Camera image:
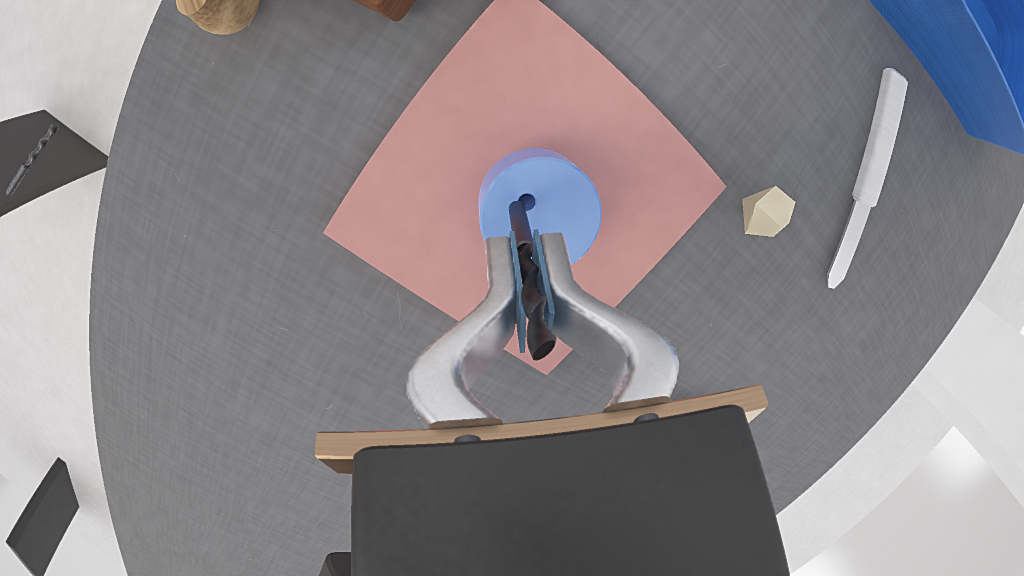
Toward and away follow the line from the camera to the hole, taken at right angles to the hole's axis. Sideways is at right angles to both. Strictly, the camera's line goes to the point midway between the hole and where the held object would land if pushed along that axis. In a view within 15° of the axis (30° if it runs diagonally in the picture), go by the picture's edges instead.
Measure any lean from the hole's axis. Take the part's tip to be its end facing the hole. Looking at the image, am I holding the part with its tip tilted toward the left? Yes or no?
No

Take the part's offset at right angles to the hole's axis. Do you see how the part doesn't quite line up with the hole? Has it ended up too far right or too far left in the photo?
It's ended up too far left.

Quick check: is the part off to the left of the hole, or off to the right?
It's off to the left.

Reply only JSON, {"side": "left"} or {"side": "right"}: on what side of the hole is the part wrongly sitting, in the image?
{"side": "left"}
